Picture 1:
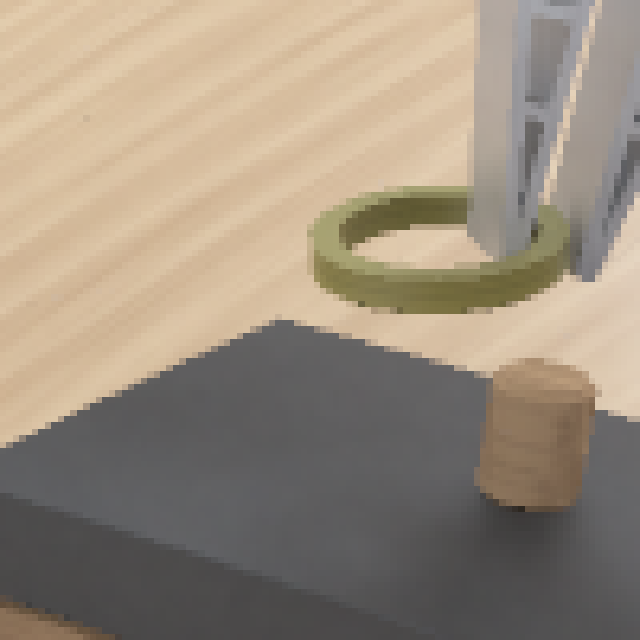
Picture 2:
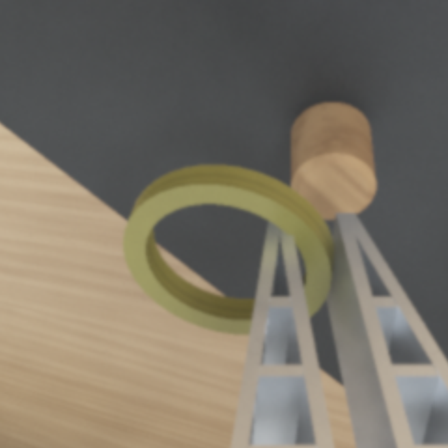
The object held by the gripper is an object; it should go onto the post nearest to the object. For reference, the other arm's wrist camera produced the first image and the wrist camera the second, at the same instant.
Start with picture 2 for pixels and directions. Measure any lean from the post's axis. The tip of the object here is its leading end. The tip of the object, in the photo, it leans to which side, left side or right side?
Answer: right

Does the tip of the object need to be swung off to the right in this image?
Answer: No.

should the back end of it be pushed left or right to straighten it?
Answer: right

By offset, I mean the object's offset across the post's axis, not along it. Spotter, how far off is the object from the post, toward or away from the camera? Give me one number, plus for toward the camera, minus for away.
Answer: +1.5 mm

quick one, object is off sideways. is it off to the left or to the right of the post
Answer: to the left

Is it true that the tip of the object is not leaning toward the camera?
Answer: No

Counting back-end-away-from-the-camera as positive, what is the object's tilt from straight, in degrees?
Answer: 3 degrees
